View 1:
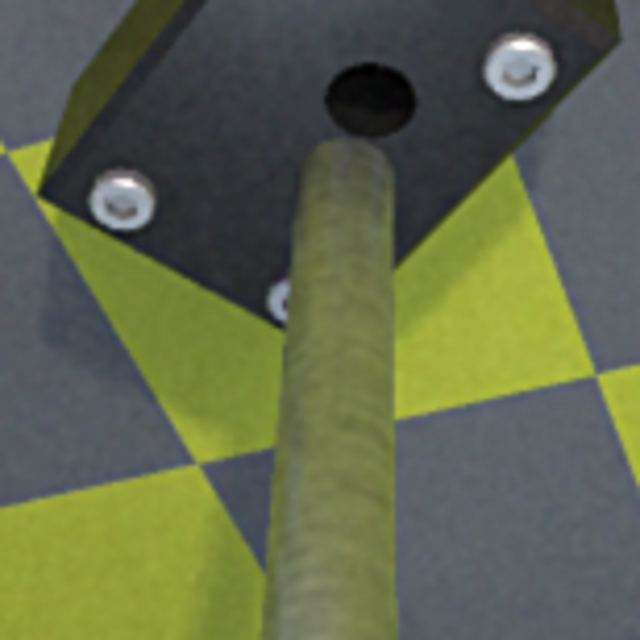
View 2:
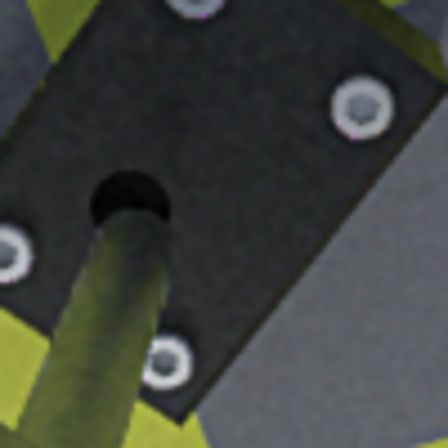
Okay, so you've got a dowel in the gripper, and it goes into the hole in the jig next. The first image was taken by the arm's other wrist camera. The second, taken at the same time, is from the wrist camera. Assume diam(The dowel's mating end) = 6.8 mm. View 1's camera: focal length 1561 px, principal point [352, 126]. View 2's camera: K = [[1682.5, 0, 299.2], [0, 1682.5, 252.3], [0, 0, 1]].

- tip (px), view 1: [345, 178]
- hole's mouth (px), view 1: [370, 101]
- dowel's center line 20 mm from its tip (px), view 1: [337, 373]
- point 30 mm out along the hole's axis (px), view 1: [353, 385]
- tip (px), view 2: [135, 249]
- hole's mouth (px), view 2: [130, 208]
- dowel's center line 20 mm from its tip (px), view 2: [98, 354]
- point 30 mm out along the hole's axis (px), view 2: [84, 347]
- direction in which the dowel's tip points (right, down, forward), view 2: [0.04, -0.37, 0.93]
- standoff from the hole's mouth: 10 mm
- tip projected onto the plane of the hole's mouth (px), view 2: [147, 210]
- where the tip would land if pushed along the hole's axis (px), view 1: [351, 99]
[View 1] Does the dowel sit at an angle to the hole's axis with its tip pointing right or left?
left
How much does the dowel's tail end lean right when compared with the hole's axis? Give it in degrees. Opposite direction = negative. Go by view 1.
2
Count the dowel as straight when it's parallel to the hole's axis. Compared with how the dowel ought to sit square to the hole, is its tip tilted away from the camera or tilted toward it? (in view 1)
Away from the camera
